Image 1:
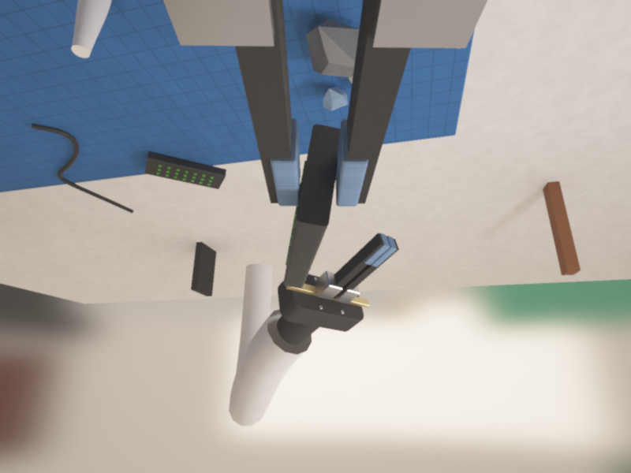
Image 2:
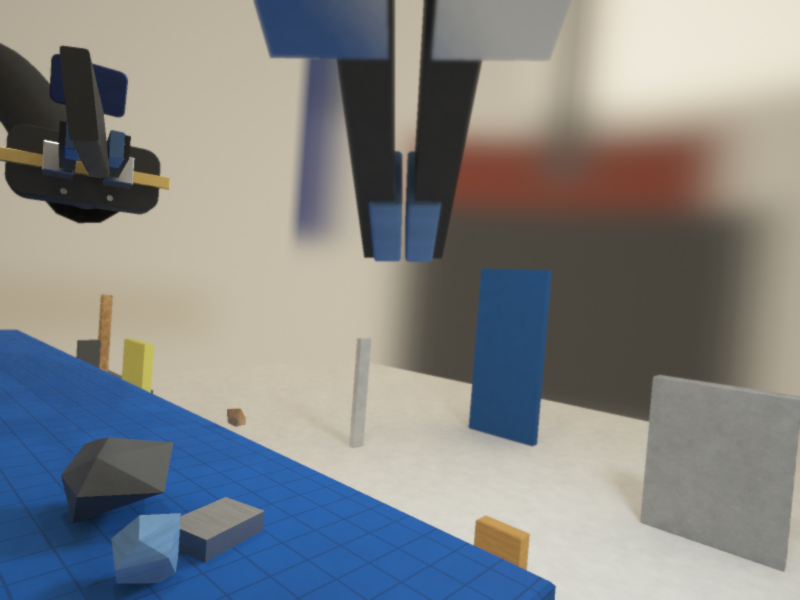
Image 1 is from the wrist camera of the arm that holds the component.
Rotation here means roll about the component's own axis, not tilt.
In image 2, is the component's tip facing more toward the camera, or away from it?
Toward
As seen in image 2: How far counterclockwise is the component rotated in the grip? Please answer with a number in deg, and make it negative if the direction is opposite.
8
